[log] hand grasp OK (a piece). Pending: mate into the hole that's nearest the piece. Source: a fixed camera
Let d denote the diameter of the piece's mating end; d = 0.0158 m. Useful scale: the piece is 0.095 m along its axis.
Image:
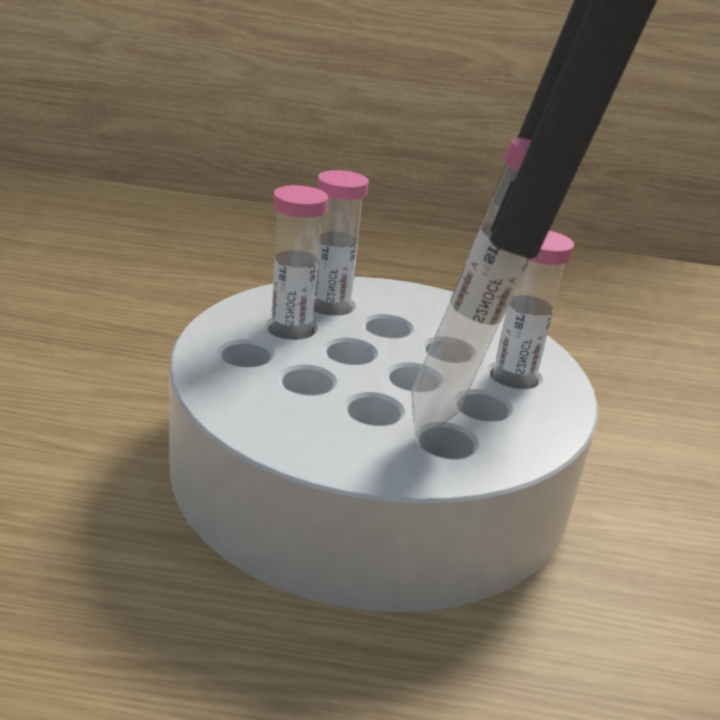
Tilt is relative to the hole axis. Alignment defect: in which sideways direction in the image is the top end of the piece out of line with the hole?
Right
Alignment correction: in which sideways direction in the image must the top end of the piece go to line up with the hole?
Left
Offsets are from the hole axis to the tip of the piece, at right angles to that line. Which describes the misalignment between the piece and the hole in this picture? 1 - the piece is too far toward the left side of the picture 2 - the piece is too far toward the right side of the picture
1
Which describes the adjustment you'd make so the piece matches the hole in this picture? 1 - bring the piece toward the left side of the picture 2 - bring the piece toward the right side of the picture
2
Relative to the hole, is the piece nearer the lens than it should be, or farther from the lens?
Nearer
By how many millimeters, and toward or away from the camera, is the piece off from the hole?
2.9 mm toward the camera.
